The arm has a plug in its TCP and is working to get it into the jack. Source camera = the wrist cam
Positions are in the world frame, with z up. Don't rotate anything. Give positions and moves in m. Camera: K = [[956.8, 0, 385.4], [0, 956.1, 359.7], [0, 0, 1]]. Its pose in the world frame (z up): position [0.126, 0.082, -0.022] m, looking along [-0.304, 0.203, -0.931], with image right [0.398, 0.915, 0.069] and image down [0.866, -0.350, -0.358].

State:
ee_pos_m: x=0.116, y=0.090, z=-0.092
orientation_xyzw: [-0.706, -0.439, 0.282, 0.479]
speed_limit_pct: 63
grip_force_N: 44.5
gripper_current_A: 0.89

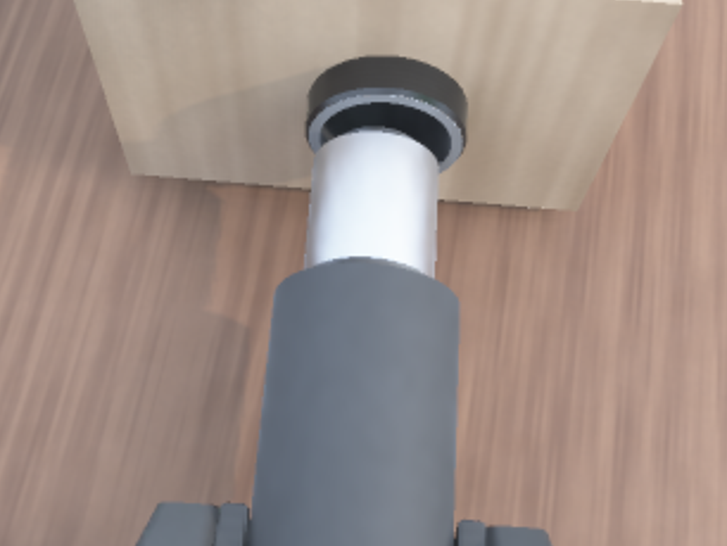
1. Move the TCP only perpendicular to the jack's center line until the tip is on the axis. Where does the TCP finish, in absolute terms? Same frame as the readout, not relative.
x=0.116, y=0.091, z=-0.091
